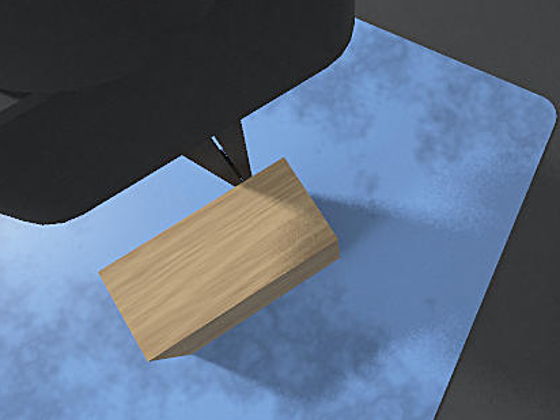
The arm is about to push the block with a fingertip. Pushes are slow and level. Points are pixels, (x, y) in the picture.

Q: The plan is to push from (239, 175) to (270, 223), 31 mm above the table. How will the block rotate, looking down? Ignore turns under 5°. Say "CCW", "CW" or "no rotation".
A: CW
